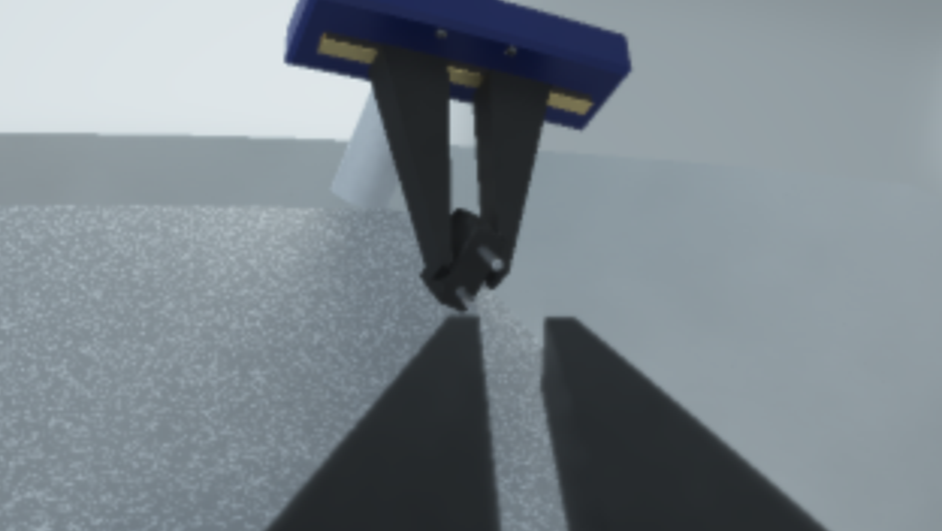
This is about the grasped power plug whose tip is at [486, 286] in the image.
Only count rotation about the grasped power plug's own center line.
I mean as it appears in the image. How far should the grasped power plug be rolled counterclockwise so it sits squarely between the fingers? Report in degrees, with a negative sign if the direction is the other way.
14

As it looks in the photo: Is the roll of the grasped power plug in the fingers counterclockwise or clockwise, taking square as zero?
clockwise

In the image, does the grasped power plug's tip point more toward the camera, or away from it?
toward
